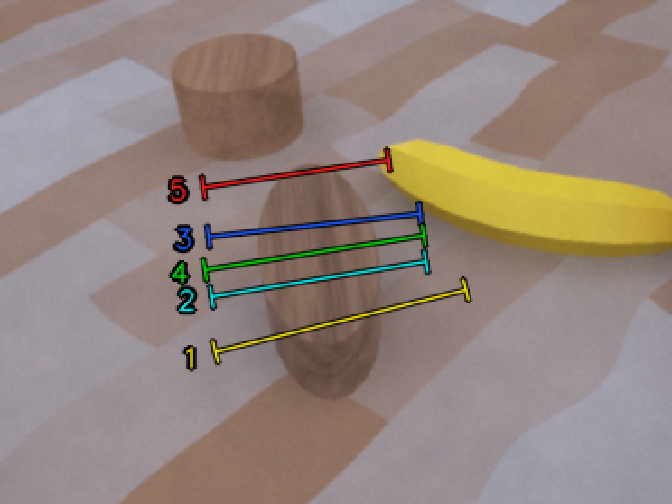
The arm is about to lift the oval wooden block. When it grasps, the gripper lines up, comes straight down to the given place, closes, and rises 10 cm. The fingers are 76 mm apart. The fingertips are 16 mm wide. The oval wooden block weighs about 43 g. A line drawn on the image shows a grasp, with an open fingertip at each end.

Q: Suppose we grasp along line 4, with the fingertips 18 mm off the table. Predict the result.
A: It's held firmly, and lifts cleanly.
